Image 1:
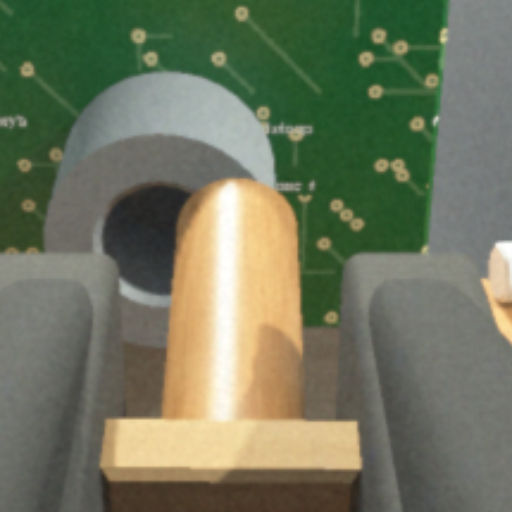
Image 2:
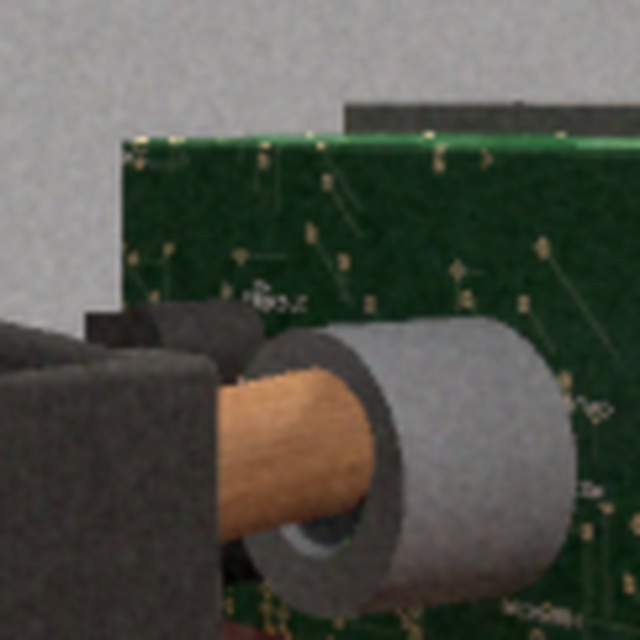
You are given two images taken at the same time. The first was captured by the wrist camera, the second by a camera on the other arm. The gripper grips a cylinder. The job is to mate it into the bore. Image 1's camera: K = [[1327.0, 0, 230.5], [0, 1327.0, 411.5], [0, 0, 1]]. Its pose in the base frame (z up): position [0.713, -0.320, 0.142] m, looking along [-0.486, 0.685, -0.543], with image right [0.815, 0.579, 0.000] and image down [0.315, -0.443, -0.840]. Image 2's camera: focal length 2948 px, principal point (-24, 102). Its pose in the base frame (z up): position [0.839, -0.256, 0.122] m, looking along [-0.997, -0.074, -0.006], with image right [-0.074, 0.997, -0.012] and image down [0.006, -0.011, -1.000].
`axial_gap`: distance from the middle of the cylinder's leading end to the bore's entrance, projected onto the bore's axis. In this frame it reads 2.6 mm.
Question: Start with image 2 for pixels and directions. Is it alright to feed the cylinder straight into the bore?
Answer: Not yet. Tilt the cylinder's tail end 6° up in the image, pivoting on its tip. Move the cylinder 2 mm down in the image and 6 mm away from the camera. Then slide it straight in.
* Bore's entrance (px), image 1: (161, 245)
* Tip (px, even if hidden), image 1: (237, 225)
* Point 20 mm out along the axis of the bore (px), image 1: (147, 384)
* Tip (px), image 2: (335, 438)
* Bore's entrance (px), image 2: (312, 472)
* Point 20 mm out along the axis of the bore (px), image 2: (38, 499)
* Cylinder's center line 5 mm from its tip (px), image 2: (268, 454)
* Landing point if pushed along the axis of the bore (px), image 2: (370, 435)
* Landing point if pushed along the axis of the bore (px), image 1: (237, 211)

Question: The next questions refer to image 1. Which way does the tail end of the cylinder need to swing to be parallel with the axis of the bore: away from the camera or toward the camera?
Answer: Toward
